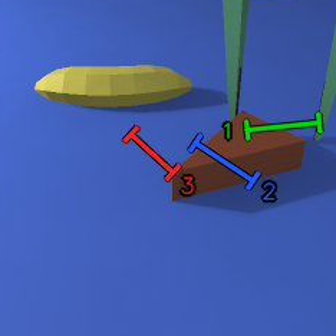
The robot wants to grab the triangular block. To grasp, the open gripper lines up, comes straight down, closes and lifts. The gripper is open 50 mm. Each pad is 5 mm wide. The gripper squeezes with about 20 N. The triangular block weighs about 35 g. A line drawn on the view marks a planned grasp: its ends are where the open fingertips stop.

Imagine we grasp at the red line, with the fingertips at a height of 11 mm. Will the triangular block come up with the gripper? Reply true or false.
false
